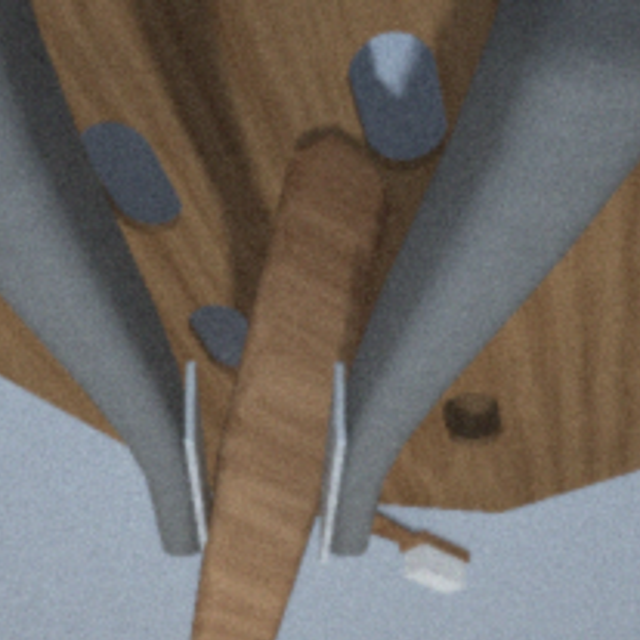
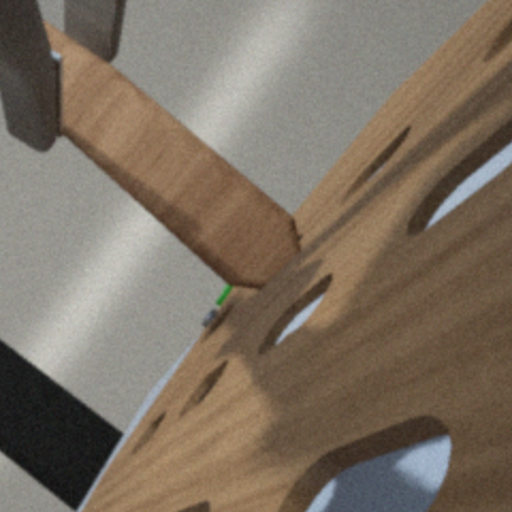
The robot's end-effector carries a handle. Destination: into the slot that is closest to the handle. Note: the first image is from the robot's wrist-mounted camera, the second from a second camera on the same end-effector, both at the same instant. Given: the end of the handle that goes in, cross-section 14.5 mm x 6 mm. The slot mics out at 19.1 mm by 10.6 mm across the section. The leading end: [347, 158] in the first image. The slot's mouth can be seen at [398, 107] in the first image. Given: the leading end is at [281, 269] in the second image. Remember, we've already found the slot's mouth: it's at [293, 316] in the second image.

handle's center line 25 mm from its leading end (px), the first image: [304, 336]
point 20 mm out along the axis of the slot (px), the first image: [394, 245]
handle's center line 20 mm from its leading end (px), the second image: [185, 186]
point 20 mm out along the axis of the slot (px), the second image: [180, 238]
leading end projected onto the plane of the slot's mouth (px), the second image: [307, 287]
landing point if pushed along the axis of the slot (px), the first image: [348, 127]
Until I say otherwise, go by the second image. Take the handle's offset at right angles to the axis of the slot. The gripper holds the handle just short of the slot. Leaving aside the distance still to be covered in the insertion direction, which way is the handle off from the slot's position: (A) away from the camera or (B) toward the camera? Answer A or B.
A
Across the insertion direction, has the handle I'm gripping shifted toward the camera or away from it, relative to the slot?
It has shifted away from the camera.
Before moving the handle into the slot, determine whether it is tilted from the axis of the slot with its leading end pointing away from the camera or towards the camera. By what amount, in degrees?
8° towards
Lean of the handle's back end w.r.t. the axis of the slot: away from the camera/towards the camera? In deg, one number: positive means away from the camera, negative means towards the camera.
8
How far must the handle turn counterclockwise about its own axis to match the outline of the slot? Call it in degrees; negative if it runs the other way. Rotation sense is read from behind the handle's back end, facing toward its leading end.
-43
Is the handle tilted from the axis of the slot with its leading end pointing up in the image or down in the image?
down
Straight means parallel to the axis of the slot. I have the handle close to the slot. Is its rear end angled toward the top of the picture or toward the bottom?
Top
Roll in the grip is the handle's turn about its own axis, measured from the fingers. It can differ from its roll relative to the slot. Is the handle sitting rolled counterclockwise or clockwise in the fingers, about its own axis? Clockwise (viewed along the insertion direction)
clockwise
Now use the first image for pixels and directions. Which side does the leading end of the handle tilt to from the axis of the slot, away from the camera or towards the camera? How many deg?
4° towards
